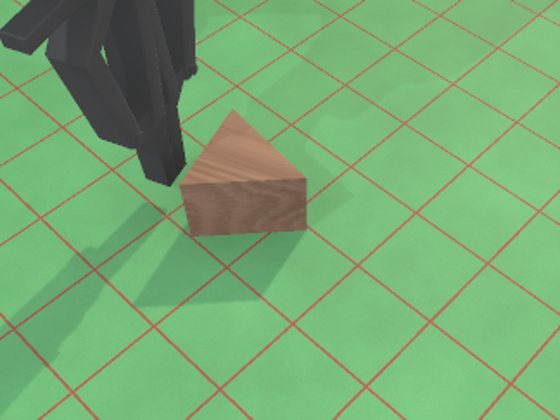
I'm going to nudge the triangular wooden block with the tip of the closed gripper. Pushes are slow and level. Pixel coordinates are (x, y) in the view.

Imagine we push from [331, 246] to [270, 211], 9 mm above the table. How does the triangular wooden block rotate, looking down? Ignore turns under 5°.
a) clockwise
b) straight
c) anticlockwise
c
